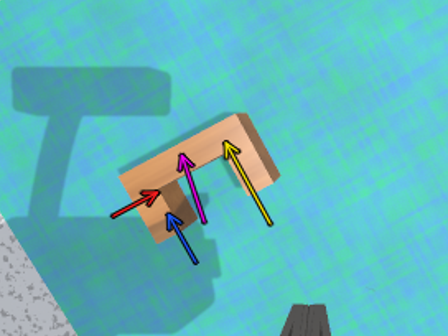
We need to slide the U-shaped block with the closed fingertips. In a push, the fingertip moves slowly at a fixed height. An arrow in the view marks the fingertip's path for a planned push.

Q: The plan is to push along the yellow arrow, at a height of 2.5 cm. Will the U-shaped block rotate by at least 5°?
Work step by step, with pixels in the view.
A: The push goes from (270, 223) to (225, 143).
In the view, it goes mostly up.
The center of mass is at (199, 169). Projected to the push's height, it's at (194, 171).
The push's line passes right of the center of mass.
Pushing up, right of the center of mass, turns it counterclockwise.
Answer: Yes
